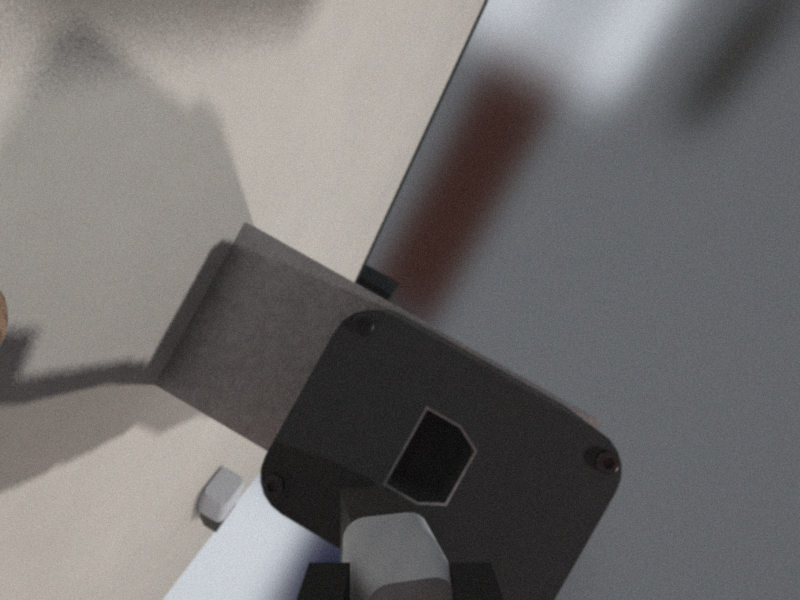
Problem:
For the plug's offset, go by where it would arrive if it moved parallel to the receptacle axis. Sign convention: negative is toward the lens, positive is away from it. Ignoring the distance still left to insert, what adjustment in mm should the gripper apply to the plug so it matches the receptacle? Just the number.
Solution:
-16.6
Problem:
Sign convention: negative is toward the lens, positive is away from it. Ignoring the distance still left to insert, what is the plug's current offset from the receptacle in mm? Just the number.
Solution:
16.6
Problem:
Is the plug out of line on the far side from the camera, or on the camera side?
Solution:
On the far side from the camera, 16.6 mm.
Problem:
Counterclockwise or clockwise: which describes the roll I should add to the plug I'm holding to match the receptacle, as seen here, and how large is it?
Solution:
Clockwise, 29°.
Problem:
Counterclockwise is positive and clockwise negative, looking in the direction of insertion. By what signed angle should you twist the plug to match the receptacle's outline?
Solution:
-29°
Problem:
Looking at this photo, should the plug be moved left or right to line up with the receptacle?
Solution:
It should be moved right.
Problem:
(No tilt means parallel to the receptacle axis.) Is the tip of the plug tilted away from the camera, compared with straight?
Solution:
No
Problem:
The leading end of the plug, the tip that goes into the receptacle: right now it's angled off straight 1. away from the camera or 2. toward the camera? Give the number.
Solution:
2
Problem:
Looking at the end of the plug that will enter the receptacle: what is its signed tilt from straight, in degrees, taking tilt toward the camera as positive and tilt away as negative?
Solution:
4°
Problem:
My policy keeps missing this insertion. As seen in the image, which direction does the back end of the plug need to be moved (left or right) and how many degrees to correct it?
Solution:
Left, 18 degrees
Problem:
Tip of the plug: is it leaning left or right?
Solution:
Left.
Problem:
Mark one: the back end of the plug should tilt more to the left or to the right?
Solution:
left
